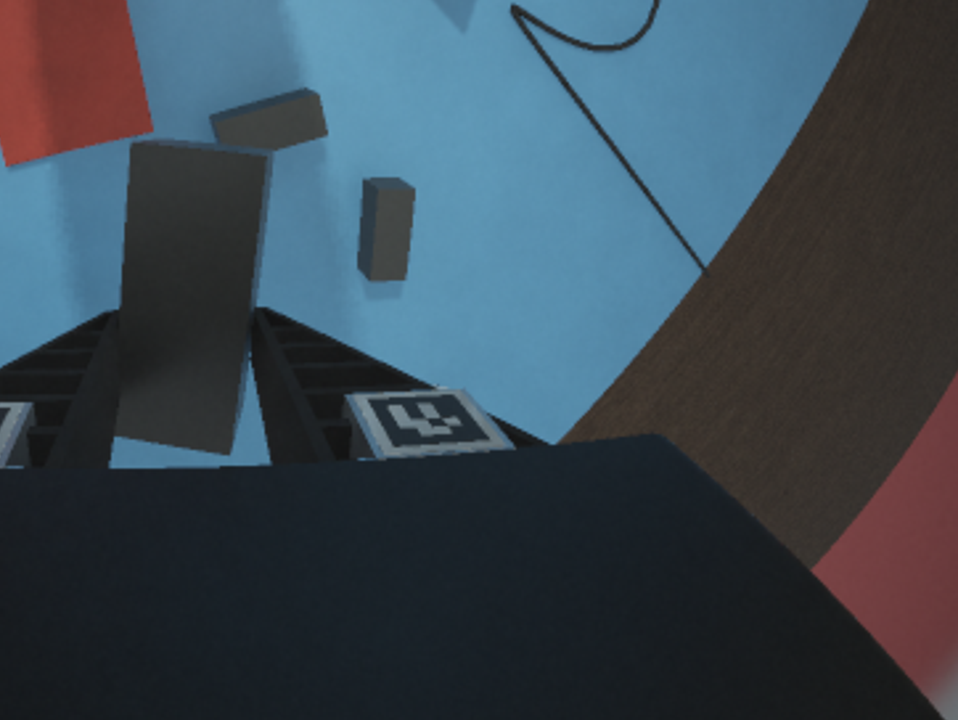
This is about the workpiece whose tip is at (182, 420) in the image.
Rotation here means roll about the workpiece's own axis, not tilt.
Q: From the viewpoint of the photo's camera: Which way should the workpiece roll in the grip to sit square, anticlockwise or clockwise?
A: Anticlockwise

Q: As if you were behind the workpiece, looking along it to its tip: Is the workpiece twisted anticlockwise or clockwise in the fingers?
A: Clockwise

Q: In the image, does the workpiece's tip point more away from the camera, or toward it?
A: Away
